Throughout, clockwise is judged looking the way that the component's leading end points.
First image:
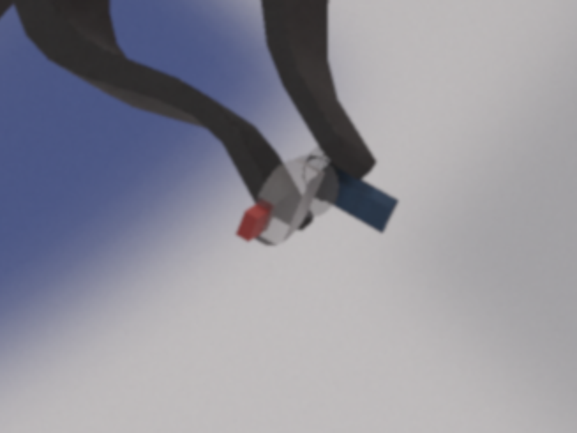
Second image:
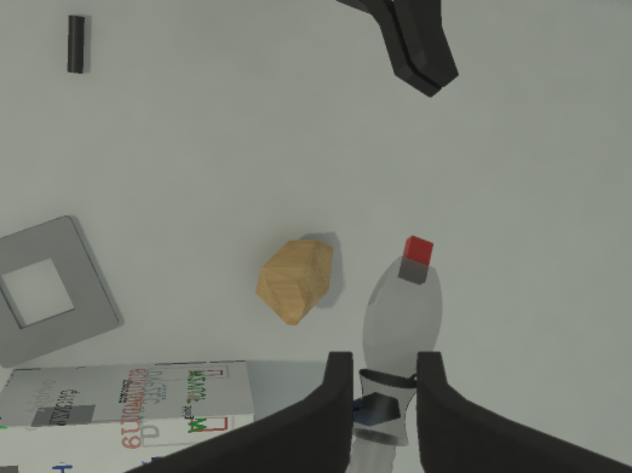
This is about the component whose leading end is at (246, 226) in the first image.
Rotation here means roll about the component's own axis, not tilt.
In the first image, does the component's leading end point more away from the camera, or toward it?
toward

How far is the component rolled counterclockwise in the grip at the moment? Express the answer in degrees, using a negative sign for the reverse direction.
-22.6

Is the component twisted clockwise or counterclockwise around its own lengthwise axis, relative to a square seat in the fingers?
clockwise
